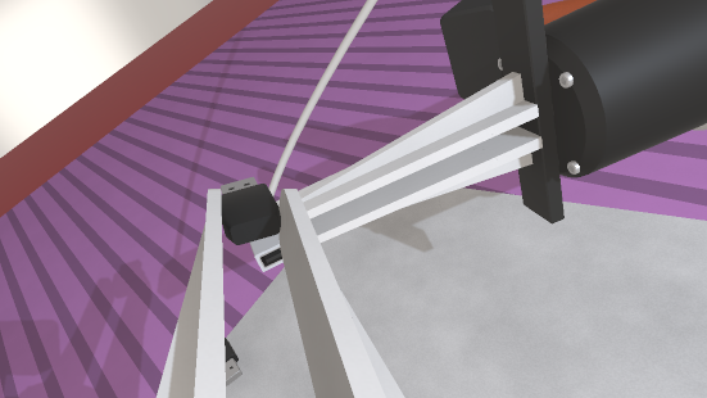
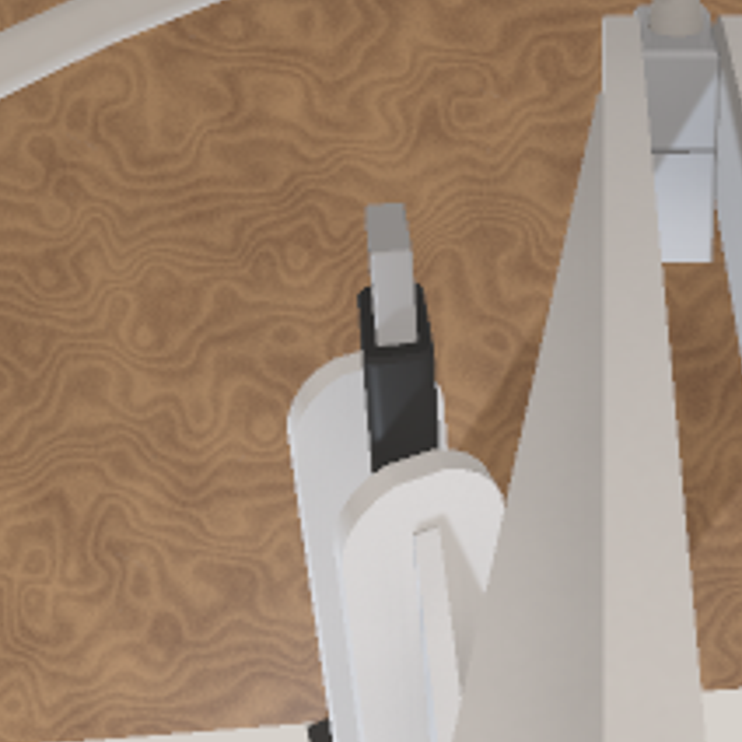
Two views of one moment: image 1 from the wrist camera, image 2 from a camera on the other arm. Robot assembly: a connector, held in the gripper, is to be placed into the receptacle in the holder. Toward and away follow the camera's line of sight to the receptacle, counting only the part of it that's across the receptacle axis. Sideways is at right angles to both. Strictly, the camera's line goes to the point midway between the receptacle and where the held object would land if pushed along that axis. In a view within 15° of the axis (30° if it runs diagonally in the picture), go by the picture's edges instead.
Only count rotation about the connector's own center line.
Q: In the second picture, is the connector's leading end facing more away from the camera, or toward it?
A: toward
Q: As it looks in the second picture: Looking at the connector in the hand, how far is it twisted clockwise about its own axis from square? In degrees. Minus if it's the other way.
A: +14
